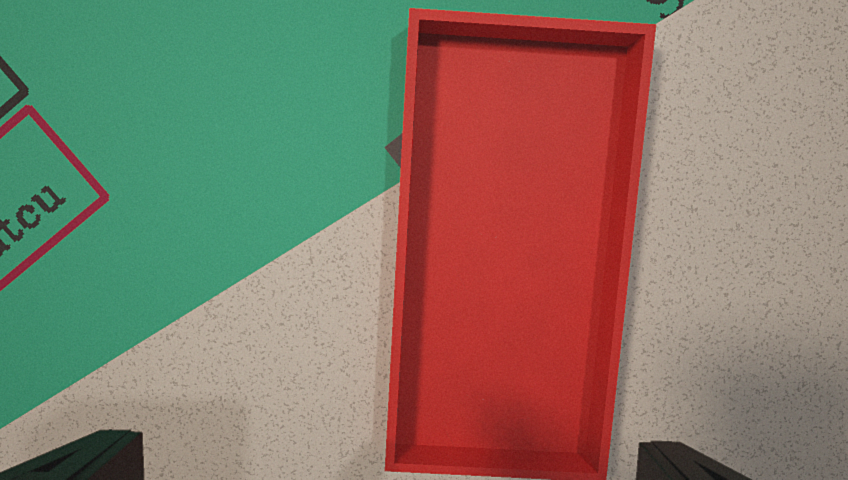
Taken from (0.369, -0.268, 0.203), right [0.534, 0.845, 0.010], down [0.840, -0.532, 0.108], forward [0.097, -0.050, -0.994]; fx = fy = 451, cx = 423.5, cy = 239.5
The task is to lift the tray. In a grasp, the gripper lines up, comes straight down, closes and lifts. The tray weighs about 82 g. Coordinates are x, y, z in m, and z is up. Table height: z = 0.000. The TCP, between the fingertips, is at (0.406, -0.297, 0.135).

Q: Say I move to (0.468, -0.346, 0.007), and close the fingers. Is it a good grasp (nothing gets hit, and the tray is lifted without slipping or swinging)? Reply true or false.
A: false

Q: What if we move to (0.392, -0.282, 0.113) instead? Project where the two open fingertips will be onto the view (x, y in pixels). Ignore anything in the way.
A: (231, 318) and (615, 327)

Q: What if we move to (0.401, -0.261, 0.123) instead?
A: (334, 313) and (763, 323)

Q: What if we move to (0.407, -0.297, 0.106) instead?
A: (226, 398) and (576, 406)

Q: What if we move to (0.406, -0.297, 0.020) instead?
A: (314, 302) and (504, 307)

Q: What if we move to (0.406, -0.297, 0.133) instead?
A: (151, 468) and (629, 478)
